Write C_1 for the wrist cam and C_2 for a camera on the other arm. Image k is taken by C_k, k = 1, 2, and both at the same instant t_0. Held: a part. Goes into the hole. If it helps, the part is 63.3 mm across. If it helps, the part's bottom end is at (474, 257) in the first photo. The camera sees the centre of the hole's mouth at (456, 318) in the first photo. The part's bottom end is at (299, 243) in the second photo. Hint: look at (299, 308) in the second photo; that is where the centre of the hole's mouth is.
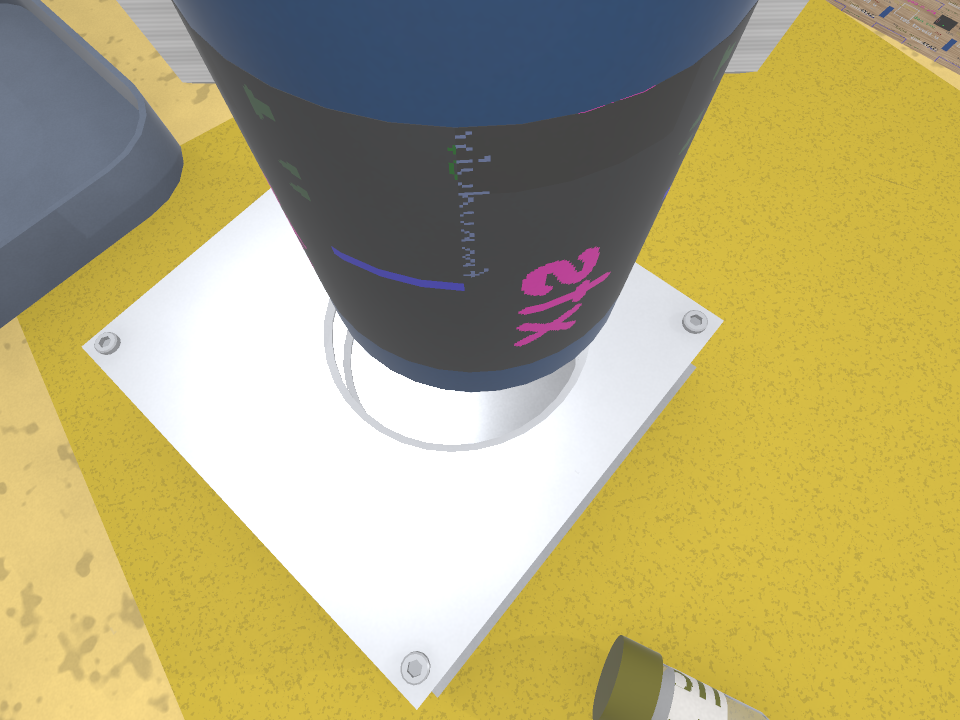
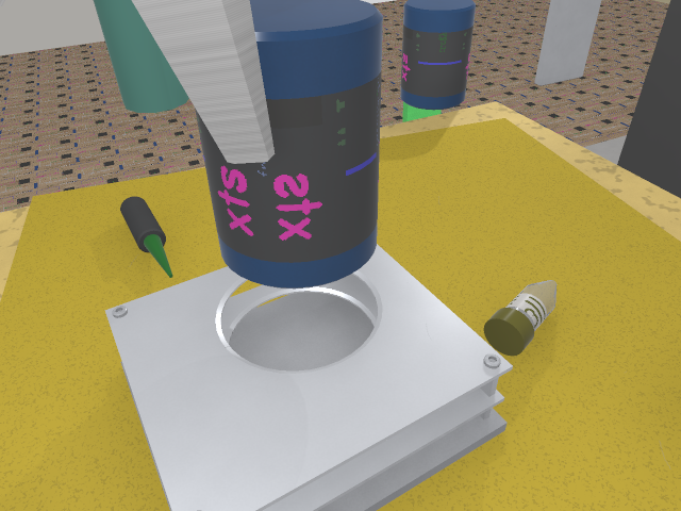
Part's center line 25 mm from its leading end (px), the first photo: (473, 182)
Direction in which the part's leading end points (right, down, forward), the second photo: [0.02, 0.82, 0.57]
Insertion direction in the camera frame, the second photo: [0.03, 0.79, 0.61]
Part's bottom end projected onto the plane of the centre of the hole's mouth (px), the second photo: (304, 297)
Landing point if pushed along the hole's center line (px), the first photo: (481, 317)
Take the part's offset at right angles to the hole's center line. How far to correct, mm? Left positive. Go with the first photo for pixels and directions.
6.8 mm
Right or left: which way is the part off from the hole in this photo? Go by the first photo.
It's off to the right.
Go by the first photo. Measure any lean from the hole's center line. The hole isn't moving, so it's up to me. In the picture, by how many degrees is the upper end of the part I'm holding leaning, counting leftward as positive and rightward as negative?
-2.7°
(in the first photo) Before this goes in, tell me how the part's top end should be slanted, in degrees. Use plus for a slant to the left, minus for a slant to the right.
+2.7°
